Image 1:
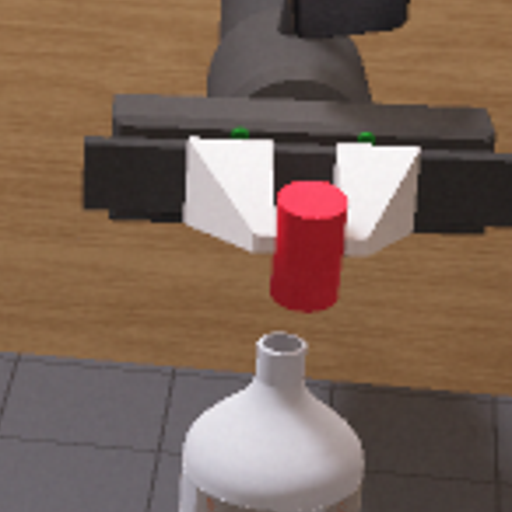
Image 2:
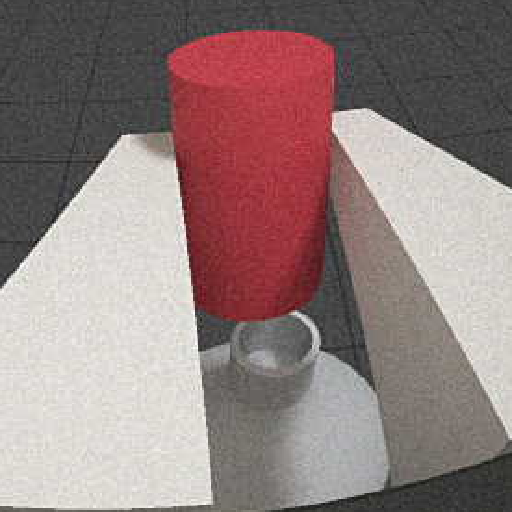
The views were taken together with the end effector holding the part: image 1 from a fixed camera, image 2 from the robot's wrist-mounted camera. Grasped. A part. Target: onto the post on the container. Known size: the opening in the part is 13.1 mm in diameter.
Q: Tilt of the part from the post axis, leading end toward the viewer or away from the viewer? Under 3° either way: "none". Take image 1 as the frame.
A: Away
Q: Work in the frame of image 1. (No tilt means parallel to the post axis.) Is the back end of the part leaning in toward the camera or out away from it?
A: toward
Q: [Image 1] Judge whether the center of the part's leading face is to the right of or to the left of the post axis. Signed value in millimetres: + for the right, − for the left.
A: 4.4
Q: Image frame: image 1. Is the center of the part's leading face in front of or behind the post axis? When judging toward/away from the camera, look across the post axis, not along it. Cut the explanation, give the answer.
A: Behind
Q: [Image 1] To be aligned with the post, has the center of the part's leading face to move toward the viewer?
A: Yes
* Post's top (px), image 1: [282, 343]
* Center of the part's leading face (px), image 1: [303, 293]
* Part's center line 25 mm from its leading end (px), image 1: [311, 213]
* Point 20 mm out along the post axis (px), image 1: [287, 275]
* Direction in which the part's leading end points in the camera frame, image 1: [0.00, 0.81, 0.59]
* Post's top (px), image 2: [275, 339]
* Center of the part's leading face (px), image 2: [250, 276]
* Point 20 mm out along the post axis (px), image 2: [288, 240]
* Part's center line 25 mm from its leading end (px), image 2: [251, 92]
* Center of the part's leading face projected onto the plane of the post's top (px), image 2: [244, 345]
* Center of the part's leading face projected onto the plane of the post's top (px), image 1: [299, 343]
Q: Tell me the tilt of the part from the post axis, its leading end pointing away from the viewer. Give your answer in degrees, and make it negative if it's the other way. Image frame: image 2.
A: -8
